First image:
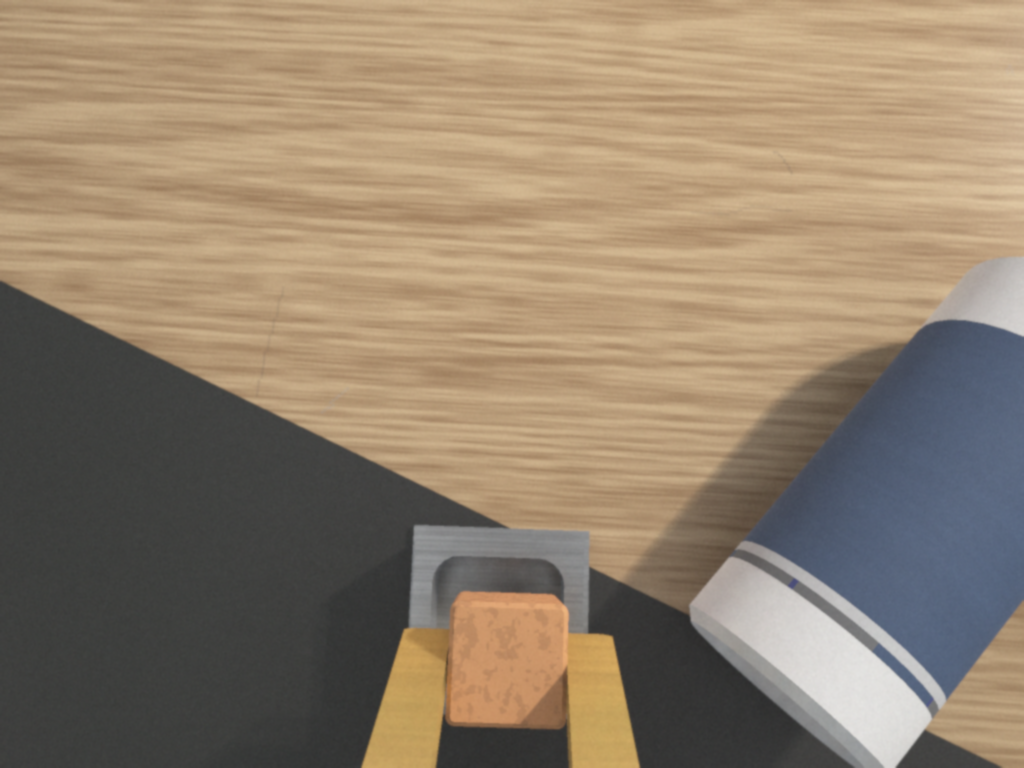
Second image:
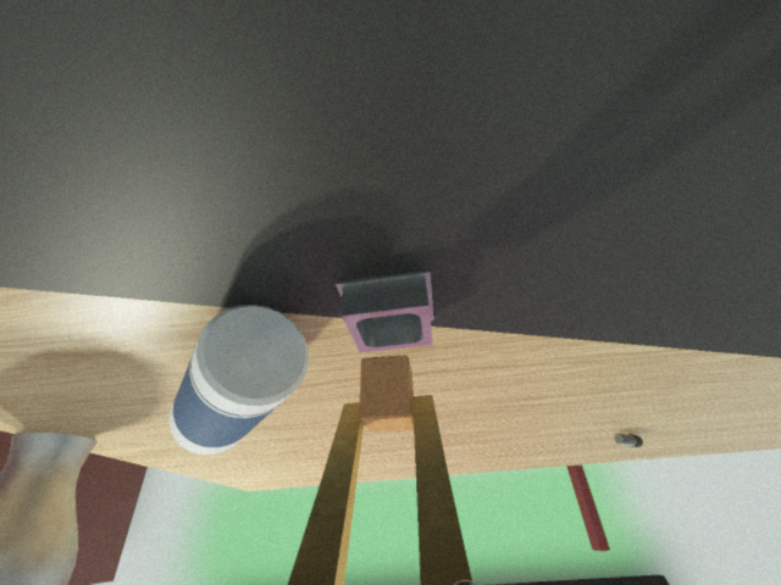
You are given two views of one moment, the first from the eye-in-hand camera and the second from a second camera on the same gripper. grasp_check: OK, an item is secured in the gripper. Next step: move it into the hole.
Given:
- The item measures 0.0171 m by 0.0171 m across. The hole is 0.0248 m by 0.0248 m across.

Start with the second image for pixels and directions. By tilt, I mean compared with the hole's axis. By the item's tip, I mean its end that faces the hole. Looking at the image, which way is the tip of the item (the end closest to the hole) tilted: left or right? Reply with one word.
right
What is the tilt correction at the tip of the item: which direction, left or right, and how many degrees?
Left, 2°
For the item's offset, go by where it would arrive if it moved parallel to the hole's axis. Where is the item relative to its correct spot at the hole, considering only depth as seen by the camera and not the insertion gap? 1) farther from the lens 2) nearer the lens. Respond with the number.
2
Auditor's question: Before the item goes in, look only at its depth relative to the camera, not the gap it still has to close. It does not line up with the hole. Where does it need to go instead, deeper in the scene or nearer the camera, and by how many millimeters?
Deeper in the scene, 1.5 mm
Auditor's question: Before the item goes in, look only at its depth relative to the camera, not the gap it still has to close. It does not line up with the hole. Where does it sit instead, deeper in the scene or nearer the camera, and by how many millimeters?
Nearer the camera, 1.5 mm
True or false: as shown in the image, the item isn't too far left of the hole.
False
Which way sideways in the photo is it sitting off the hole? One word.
left
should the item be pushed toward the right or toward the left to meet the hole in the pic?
toward the right
